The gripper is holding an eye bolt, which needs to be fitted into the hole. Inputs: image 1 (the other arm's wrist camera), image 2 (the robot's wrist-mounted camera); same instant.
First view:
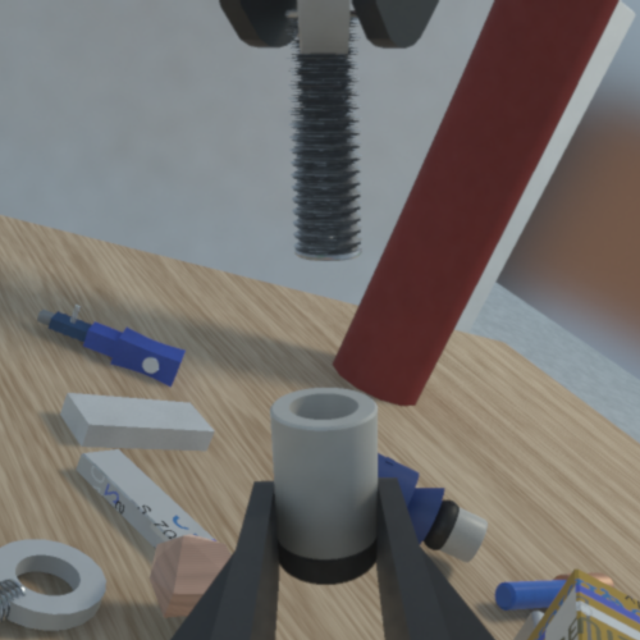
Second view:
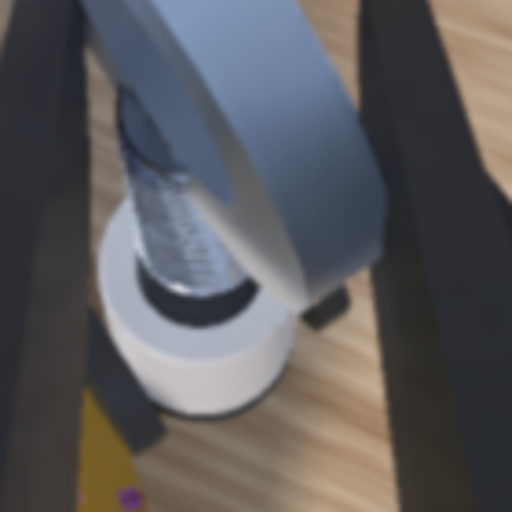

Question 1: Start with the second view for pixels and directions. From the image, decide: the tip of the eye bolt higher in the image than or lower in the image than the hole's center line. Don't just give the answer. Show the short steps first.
Leading end at [202, 229], hole at [200, 263]
Gap along the axis ≈ 22.4 mm
Pushed straight in, it lands at [206, 297]
Its miss has a component of 34.0 px toward the bottom of the picture
Scale that way ≈ 12.21 px/mm
Offset = 34.0 / 12.21 = 2.8 mm
Answer: Lower

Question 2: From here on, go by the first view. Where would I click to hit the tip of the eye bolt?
[328, 254]

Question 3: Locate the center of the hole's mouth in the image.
[324, 406]

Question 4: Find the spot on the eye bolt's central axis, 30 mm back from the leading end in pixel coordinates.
[323, 15]

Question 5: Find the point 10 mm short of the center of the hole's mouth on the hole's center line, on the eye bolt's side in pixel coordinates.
[322, 343]

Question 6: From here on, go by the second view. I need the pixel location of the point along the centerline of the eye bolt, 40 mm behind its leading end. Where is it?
[194, 51]

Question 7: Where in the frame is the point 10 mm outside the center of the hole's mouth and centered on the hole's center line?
[198, 233]

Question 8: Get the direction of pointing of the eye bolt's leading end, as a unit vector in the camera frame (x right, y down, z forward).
[-0.05, 0.37, 0.93]

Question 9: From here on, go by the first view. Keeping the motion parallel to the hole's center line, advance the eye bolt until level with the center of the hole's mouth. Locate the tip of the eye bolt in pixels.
[331, 399]
